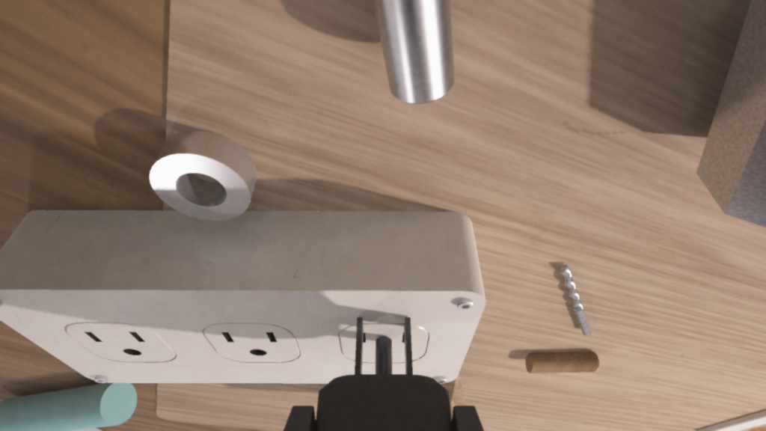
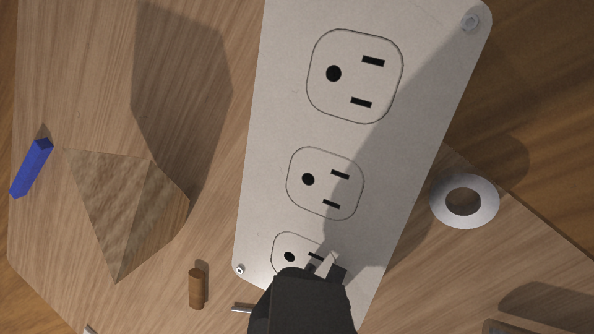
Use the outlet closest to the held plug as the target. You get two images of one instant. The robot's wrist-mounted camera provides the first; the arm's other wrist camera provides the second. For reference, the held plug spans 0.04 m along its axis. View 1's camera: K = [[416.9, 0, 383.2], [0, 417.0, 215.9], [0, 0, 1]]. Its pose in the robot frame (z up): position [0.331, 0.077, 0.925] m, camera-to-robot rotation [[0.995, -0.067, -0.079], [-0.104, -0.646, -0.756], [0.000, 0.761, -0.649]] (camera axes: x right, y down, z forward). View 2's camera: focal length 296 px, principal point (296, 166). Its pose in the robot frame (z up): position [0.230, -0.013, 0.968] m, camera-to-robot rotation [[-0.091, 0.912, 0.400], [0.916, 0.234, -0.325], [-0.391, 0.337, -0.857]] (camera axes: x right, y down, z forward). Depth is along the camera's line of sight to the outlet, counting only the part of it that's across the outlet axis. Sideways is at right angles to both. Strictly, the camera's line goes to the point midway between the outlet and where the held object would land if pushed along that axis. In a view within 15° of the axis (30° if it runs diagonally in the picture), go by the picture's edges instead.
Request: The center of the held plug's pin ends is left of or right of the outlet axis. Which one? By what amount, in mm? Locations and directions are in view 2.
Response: Right, 10.2 mm

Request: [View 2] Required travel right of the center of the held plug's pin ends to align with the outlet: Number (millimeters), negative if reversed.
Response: -10.2

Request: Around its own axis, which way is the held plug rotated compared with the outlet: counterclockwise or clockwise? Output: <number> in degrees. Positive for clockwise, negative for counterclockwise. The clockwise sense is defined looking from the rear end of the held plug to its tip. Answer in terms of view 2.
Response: 0
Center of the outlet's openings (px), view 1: (383, 345)
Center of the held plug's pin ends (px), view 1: (383, 330)
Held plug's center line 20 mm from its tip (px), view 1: (383, 405)
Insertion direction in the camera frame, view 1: [0.00, -0.76, 0.65]
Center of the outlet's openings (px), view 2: (301, 262)
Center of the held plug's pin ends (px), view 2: (324, 273)
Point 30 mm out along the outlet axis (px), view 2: (268, 316)
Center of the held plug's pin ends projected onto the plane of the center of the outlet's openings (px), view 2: (324, 273)
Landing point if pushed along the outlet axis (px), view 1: (383, 329)
